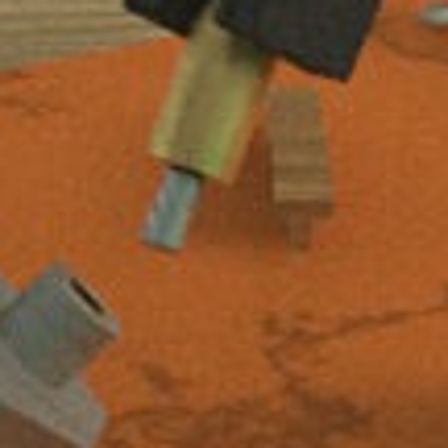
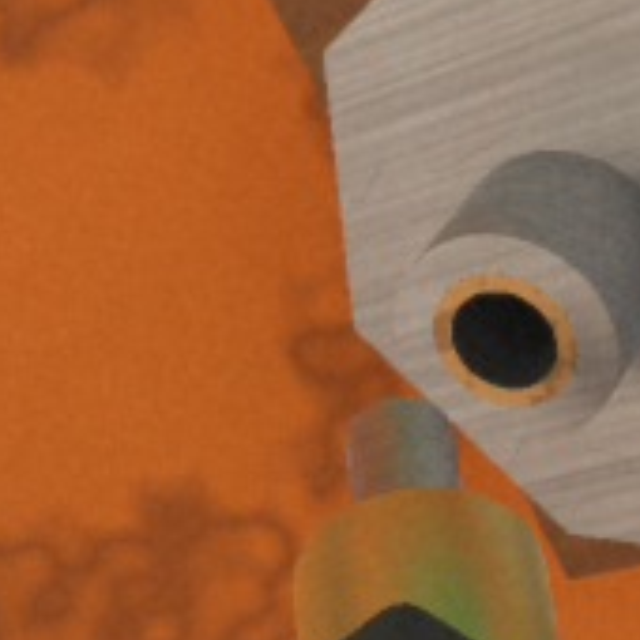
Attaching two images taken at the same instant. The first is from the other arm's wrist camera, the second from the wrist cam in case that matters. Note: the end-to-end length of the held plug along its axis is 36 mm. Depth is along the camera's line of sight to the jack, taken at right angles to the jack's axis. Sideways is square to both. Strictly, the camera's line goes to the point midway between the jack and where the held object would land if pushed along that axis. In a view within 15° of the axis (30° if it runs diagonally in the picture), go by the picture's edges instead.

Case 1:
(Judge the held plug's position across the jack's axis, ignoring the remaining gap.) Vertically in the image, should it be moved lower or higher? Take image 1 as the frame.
Higher
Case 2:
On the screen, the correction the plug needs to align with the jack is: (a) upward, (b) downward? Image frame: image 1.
(a) upward
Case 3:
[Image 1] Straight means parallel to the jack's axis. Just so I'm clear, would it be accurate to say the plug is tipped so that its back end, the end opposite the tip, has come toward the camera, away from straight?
No
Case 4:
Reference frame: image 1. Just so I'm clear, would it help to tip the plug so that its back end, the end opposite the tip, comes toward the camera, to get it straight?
Yes
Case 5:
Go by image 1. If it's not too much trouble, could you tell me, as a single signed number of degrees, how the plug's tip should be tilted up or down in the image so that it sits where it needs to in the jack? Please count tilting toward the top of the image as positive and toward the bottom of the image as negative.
+26°
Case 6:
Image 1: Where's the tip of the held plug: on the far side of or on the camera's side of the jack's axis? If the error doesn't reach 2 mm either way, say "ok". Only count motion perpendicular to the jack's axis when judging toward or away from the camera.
ok
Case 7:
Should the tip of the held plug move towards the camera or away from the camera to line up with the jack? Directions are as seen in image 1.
Away
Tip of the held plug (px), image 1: (158, 250)
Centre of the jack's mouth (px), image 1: (87, 298)
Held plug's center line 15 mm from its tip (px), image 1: (199, 140)
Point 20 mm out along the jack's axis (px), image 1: (199, 192)
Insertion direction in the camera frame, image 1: [-0.73, 0.68, 0.07]
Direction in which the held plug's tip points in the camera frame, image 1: [-0.35, 0.93, -0.13]
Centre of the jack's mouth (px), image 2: (504, 340)
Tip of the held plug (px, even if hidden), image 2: (397, 426)
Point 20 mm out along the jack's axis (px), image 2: (362, 535)
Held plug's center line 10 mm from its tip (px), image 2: (416, 564)
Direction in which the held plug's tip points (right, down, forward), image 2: [0.01, -0.65, 0.76]
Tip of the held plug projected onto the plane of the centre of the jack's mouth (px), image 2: (473, 325)
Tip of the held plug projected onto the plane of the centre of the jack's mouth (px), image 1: (95, 308)
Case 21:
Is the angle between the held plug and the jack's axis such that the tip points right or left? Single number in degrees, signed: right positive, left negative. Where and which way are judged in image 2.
-28
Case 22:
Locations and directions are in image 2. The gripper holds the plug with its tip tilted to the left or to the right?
The tip is tilted to the left.
